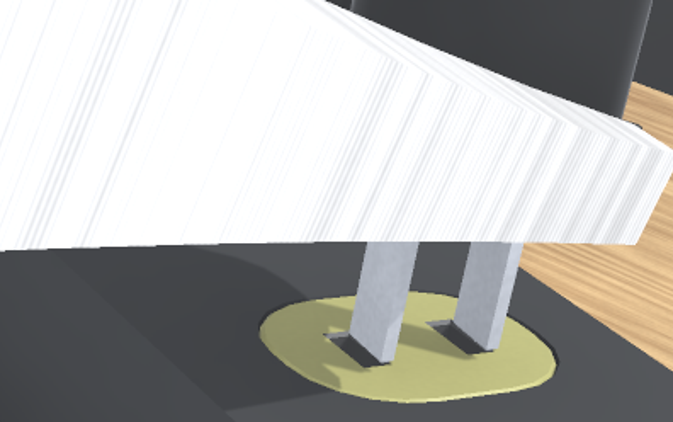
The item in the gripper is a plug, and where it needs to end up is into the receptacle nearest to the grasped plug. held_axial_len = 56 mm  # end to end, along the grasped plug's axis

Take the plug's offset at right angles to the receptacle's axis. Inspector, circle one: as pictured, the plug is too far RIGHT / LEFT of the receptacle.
Right
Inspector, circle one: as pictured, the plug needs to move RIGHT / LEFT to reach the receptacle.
Left
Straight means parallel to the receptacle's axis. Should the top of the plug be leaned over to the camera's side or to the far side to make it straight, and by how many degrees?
To the far side, 2 degrees.
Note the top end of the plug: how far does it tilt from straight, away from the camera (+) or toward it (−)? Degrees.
-2°
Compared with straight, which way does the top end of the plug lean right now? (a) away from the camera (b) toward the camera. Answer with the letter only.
b
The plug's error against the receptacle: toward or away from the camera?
Toward
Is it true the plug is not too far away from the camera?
Yes
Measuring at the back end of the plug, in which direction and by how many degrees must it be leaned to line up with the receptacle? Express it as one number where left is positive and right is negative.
+2°
